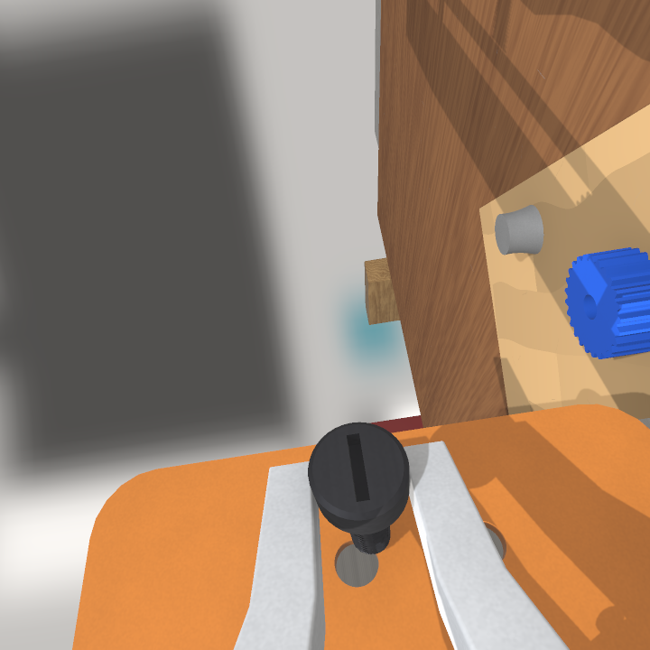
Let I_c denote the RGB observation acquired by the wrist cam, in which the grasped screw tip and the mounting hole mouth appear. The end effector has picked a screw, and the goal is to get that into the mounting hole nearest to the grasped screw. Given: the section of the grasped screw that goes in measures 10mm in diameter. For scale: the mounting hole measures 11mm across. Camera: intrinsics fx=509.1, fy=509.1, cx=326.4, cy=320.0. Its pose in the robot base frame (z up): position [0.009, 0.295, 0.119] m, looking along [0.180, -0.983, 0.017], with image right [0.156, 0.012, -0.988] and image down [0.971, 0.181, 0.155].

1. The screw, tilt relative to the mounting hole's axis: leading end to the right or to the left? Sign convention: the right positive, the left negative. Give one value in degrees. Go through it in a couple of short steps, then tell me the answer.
Leading end at (371, 534)
30 mm back along its center line: (362, 491)
If it were straight, that would be at (365, 496)
The difference has a component of 2.8 px to the left
At about 4.9 px/mm, that's 2.8 / 4.9 = 0.6 mm
Its rear end leans asin(0.6 / 30) = 1° that way, so its leading end points to the right
Answer: +1
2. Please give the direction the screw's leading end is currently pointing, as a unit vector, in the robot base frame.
[0.76, -0.65, -0.01]
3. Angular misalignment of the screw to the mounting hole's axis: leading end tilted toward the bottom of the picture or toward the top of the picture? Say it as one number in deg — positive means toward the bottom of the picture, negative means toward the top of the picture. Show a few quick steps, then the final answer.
Leading end at (371, 534)
30 mm back along its center line: (362, 491)
If it were straight, that would be at (365, 496)
The difference has a component of 5.2 px toward the top of the picture
At about 4.93 px/mm, that's 5.2 / 4.93 = 1.1 mm
Its rear end leans asin(1.1 / 30) = 2° that way, so its leading end points toward the bottom of the picture
Answer: +2
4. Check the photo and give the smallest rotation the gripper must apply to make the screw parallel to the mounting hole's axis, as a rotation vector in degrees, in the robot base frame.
[-1, -1, -2]
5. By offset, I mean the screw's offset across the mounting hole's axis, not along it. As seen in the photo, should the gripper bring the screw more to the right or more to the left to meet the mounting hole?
It should bring it more to the left.
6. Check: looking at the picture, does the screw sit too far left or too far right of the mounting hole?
Too far right
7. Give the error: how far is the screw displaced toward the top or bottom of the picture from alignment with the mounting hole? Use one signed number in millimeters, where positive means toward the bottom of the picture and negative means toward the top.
-5.9 mm
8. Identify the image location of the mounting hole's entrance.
(356, 562)
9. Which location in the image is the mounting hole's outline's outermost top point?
(355, 539)
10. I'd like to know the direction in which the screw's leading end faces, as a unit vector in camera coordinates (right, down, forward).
[0.13, 0.62, 0.77]
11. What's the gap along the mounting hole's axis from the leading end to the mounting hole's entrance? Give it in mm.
Can't tell exactly from nearly end-on: about 0 to 7 mm. A look from the side would help.
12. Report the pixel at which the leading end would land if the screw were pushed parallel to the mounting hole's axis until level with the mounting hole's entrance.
(371, 536)
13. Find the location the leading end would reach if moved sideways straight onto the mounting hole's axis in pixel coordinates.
(355, 560)
